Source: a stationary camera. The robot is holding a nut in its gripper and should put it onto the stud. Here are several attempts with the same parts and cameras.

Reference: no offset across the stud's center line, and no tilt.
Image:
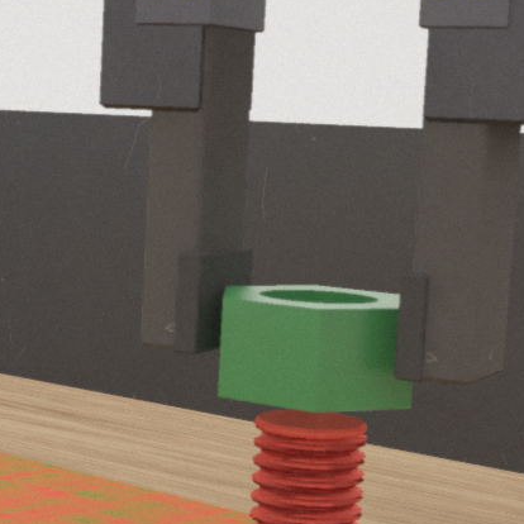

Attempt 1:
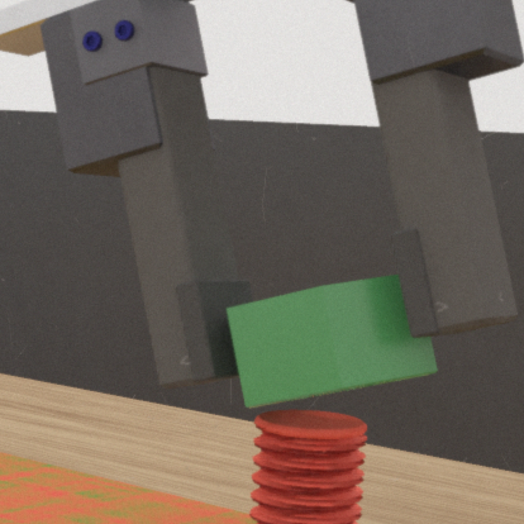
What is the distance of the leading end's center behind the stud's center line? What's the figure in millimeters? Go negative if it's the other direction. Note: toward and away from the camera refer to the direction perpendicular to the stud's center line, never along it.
-1.9
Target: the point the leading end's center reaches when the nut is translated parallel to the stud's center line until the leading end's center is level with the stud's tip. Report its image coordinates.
(337, 422)
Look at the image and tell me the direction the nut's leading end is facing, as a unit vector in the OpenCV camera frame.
[0.18, 0.98, -0.08]

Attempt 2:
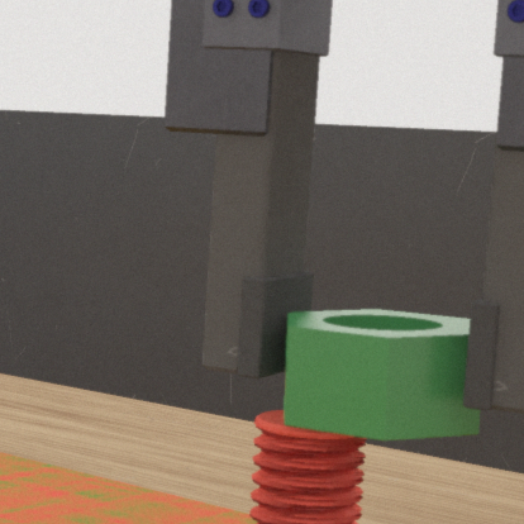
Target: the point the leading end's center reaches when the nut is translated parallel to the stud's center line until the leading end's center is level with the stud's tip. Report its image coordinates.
(377, 423)
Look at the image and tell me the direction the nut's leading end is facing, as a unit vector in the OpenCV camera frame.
[-0.02, 0.99, 0.14]

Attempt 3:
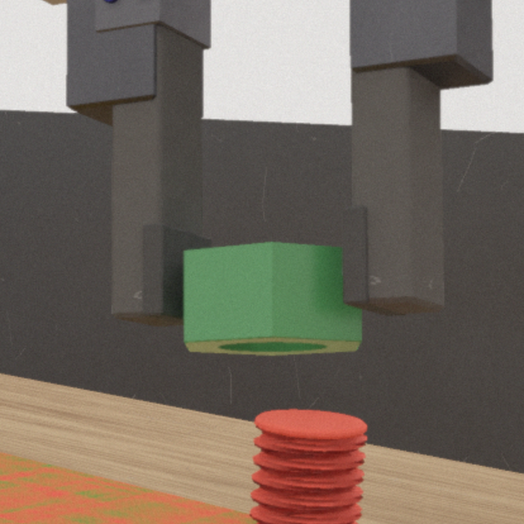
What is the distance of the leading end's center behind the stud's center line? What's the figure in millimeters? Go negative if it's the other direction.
27.4
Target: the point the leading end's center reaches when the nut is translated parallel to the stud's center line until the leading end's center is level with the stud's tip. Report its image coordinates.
(269, 394)
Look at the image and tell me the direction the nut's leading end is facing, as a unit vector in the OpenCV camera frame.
[-0.01, 0.99, -0.10]

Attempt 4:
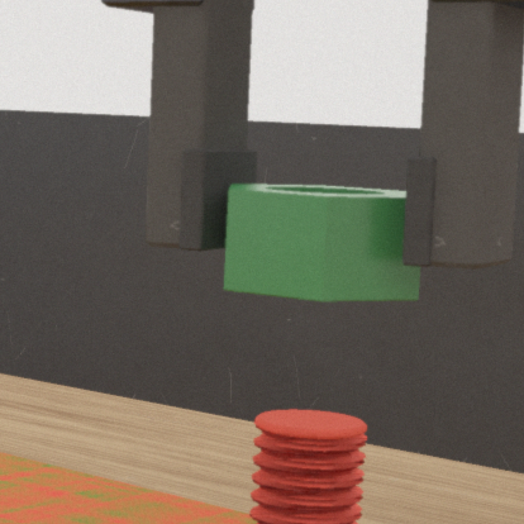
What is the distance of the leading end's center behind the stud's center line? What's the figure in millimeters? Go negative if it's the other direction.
0.0
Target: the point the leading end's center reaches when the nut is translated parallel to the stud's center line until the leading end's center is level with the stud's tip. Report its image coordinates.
(311, 419)
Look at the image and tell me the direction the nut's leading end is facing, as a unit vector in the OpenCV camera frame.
[-0.04, 0.99, 0.13]

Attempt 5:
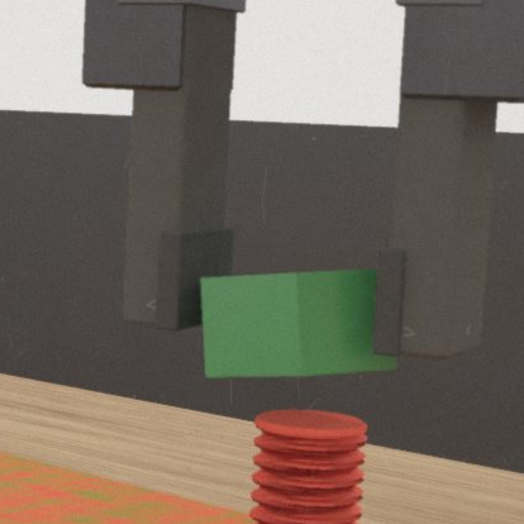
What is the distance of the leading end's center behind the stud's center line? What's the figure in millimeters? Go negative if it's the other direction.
2.4
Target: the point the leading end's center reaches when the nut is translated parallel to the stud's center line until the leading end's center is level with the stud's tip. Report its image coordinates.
(297, 416)
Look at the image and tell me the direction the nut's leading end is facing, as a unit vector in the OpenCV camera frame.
[0.05, 1.00, 0.02]

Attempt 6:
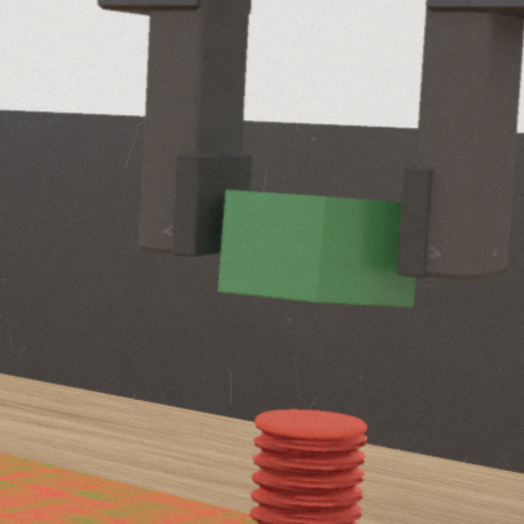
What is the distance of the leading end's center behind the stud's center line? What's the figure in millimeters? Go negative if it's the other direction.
-2.3
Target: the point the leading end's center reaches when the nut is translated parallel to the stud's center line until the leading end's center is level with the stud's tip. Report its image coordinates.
(306, 421)
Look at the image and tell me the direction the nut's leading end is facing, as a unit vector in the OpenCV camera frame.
[-0.07, 0.99, 0.07]
